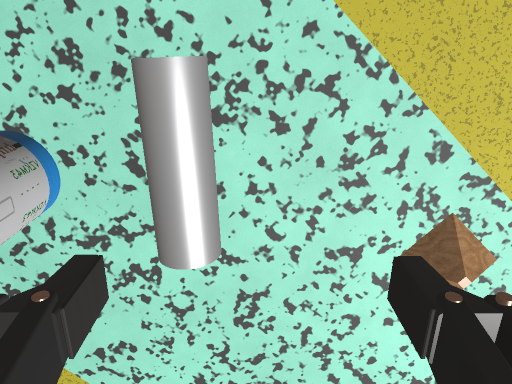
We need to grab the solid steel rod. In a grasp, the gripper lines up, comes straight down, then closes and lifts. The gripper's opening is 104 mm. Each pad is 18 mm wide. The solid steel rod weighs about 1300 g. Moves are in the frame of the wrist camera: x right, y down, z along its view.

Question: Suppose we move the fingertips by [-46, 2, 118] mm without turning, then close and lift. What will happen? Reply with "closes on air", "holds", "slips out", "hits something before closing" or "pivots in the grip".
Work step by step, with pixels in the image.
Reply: Open fingertips: [108, 239] and [261, 240]
Their height above the table: 11 mm
Way in: clear.
The fingers overlap it by 30 mm from their tips.
Width at the pads: 40 mm
Once gripped, the pads press on it head-on.
Weight: about 1300 g
Center of mass: [180, 164], 57 mm horizontally from the middle of where it's gripped
That's more twist than the pads can resist.
Answer: pivots in the grip

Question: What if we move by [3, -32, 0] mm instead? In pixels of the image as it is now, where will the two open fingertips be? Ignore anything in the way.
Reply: [115, 188] and [399, 190]

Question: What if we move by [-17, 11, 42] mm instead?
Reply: [104, 281] and [322, 281]

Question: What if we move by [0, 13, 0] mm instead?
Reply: [106, 311] and [390, 311]

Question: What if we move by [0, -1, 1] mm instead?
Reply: [107, 273] and [388, 274]
